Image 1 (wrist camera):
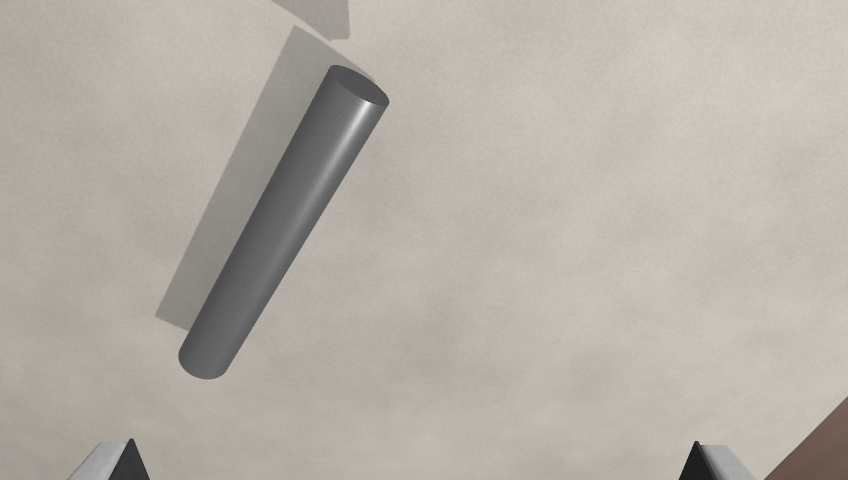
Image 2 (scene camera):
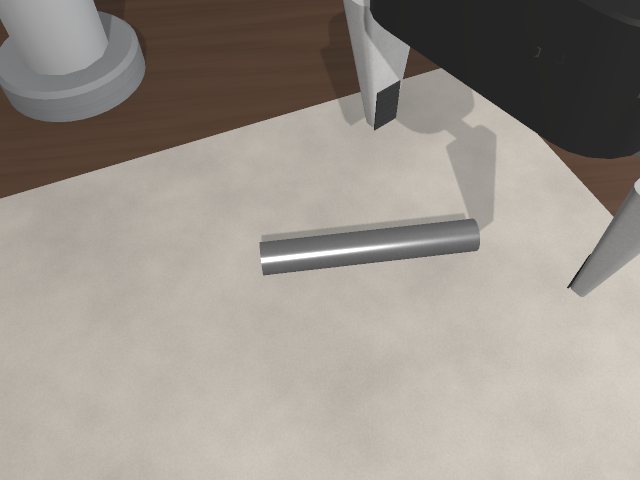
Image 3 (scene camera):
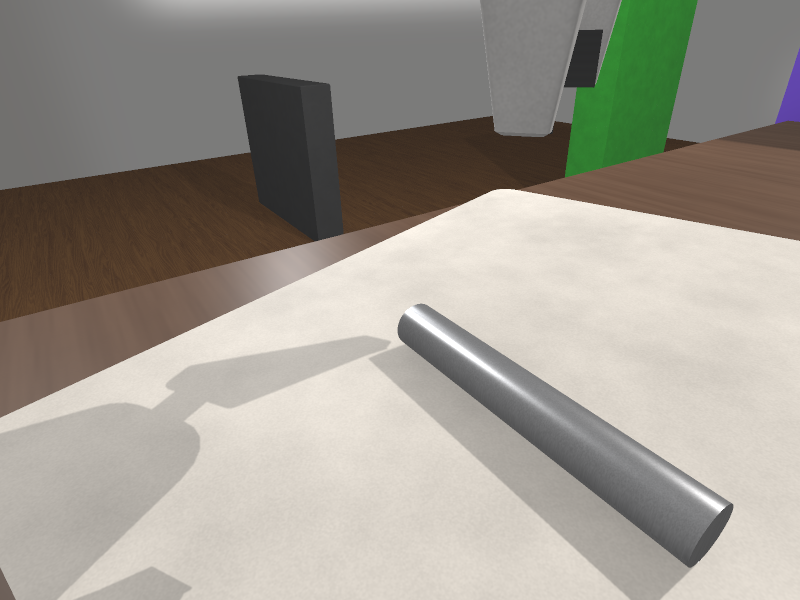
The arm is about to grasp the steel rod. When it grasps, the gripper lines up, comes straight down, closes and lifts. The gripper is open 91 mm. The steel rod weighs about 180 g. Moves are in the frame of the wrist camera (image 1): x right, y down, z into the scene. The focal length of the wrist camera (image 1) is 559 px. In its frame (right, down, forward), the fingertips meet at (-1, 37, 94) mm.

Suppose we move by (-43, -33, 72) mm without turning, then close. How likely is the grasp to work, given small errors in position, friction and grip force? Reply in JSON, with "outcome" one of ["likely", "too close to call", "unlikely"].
{"outcome": "likely"}

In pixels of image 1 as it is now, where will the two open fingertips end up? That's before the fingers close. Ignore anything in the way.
(120, 252) and (427, 255)

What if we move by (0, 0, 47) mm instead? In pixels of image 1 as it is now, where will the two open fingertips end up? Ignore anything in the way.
(237, 386) and (598, 388)

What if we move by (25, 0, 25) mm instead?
(322, 414) and (750, 416)
